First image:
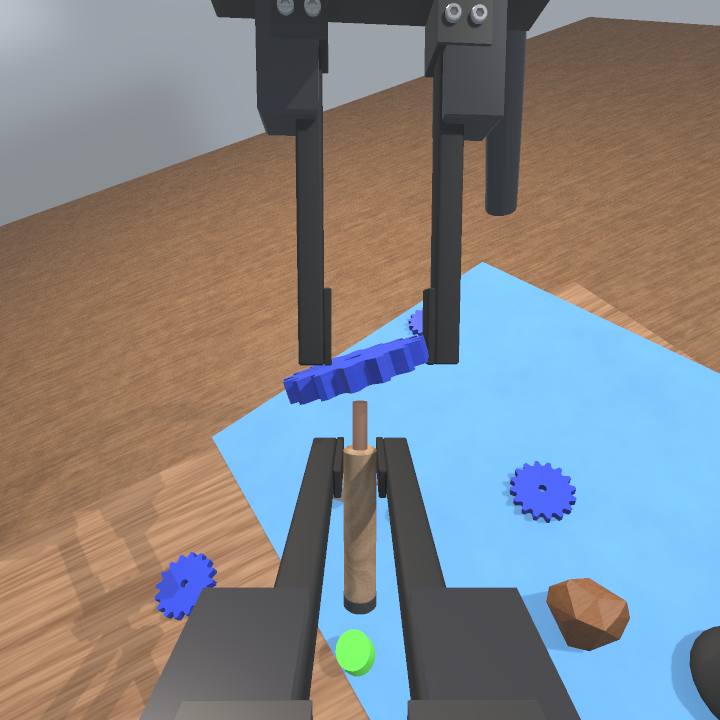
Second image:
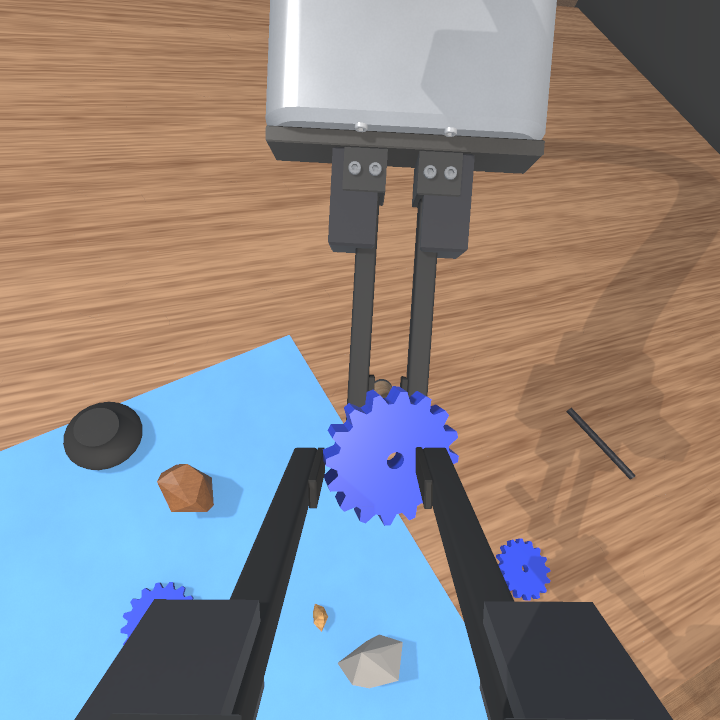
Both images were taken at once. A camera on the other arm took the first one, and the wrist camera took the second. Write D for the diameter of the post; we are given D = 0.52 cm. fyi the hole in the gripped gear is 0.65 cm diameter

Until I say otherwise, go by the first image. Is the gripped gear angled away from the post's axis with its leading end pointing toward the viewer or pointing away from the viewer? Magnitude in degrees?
0 deg
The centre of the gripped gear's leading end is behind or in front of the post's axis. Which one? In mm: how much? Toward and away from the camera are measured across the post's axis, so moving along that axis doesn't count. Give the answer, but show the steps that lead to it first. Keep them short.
The first image: leading end at [359, 378], post at [360, 401]
The second image: leading end at [387, 452], post at [387, 438]
Let g be the gap along the axis, d the offset away from the first image's camera, and s the offset to the right in the first image
s ≈ -0.1 mm
In the first image it looks 8.1 mm out along the axis: 0.98 g + 0.19 d = 8.1
In the second image it looks 4.9 mm out along the axis: 0.37 g + 0.92 d - 0.16 s = 4.9
Solving: g = 7.8 mm, d = 2.2 mm
Answer: behind, 2.2 mm
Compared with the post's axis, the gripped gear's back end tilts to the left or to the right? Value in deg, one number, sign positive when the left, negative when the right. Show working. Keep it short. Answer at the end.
Leading end at [359, 378]
10 mm back along its center line: [350, 351]
If it were straight, that would be at [359, 349]
The difference has a component of 8.8 px to the left
At about 2.89 px/mm, that's 8.8 / 2.89 = 3.0 mm
Its back end leans asin(3.0 / 10) = 17° that way, so its leading end points to the right
Answer: 17
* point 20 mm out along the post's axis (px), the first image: [360, 344]
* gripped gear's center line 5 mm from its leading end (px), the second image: [392, 457]
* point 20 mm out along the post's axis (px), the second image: [389, 460]
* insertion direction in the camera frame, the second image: [0.02, -0.19, 0.98]
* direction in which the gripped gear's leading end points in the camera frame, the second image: [-0.28, -0.20, 0.94]
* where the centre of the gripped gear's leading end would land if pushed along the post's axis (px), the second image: [387, 443]
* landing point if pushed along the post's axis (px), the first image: [359, 400]
